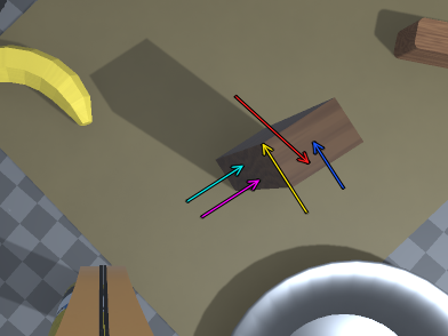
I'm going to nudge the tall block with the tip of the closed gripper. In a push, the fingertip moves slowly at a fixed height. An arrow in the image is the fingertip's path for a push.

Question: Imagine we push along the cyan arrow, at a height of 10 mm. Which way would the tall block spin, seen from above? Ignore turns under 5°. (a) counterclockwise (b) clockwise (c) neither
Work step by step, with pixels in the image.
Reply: The push goes from (187, 201) to (242, 166).
In the image, it goes mostly right.
The center of mass is at (276, 152). Projected to the push's height, it's at (254, 158).
The push's line passes through the center of mass.
Pushing right, through the center of mass, slides it with almost no turn.
Answer: c
